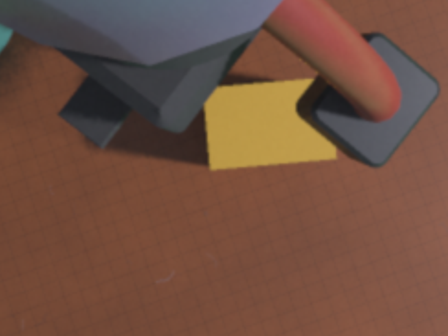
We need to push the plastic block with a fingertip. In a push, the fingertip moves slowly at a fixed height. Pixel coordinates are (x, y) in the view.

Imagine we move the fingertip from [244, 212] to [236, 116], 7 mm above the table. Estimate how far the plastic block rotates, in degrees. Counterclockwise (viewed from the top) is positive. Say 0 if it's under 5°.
-47
